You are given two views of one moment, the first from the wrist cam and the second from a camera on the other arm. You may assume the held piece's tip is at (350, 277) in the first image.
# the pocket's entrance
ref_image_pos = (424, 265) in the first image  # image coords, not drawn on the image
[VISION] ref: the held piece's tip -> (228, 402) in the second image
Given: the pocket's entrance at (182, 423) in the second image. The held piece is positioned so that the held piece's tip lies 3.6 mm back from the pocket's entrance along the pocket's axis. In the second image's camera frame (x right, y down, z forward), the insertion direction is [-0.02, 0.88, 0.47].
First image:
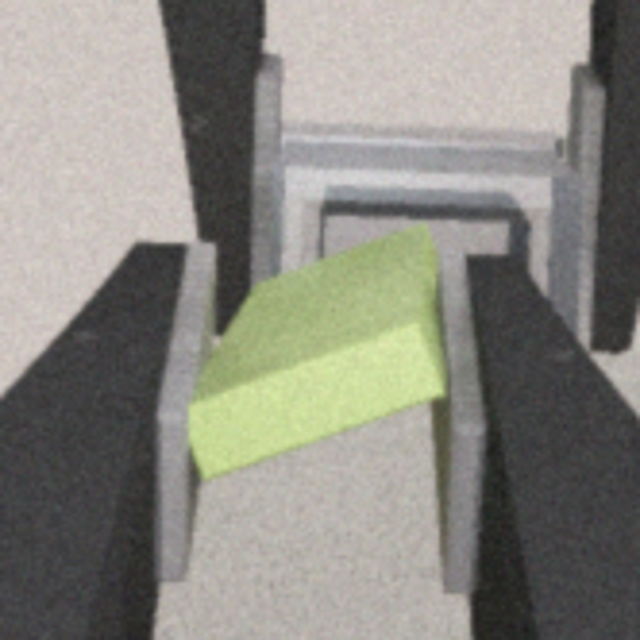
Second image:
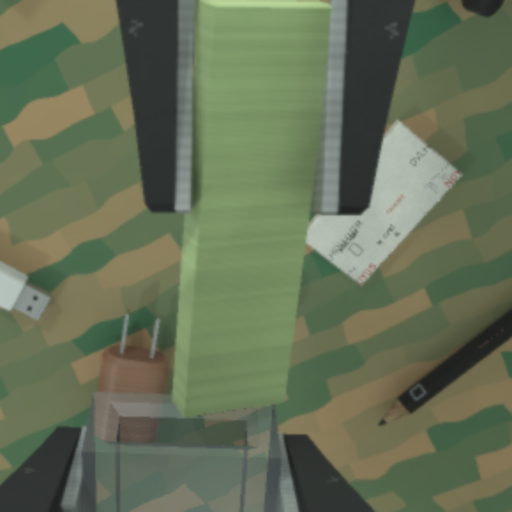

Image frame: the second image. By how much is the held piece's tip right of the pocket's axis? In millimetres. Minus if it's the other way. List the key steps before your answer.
Tip at (228, 402), pocket at (182, 423)
Gap along the axis ≈ 3.6 mm
Pushed straight in, it lands at (227, 421)
Its miss has a component of 44.4 px right
Scale that way ≈ 6.04 px/mm
Offset = 44.4 / 6.04 = 7.4 mm
Answer: 7.4

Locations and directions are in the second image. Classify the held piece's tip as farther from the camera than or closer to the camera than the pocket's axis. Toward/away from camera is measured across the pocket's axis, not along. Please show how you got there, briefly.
Tip at (228, 402), pocket at (182, 423)
Gap along the axis ≈ 3.6 mm
Pushed straight in, it lands at (227, 421)
Its miss has a component of 3.6 px farther from the camera
Scale that way ≈ 3.16 px/mm
Offset = 3.6 / 3.16 = 1.1 mm
Answer: Farther

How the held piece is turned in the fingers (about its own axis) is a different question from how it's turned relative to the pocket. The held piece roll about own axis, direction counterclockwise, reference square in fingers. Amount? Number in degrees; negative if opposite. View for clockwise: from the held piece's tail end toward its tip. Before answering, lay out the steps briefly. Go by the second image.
Across its tip, its midline runs from (177, 410) to (276, 395)
Square in the fingers, that would run from (174, 399) to (282, 406)
So it's rolled about 23° counterclockwise
Answer: 23

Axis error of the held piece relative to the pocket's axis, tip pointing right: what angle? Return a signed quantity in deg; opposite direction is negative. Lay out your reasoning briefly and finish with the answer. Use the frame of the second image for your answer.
Tip at (228, 402)
50 mm back along its center line: (260, 91)
If it were straight, that would be at (246, 90)
The difference has a component of 13.4 px right
At about 7.25 px/mm, that's 13.4 / 7.25 = 1.8 mm
Its tail end leans asin(1.8 / 50) = 2° that way, so its tip points left
Answer: -2

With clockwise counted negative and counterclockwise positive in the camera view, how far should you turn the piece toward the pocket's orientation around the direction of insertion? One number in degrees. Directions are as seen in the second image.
-23°

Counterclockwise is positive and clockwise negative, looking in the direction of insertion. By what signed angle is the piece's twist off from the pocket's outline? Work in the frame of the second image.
+23°

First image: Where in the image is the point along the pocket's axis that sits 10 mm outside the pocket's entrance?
(427, 280)

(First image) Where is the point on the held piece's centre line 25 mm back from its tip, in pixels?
(337, 317)

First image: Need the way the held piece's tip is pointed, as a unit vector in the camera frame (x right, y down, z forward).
[0.08, -0.06, 1.00]

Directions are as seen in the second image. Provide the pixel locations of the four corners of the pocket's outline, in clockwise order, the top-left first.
(119, 407), (246, 411), (248, 440), (115, 435)

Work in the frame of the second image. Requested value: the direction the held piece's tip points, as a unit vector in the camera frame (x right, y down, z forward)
[-0.06, 0.88, 0.48]

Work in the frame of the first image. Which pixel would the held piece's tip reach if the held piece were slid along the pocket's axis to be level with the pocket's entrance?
(350, 272)
